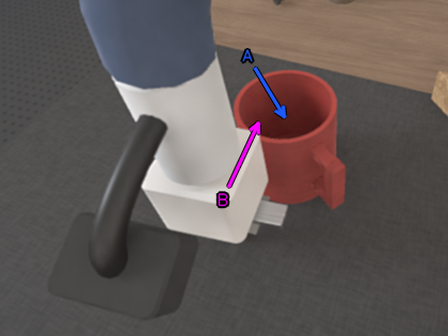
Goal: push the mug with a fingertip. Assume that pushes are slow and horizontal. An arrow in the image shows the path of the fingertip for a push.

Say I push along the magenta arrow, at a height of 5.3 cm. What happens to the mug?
It slides, and turns clockwise by about 30° (seen from above).
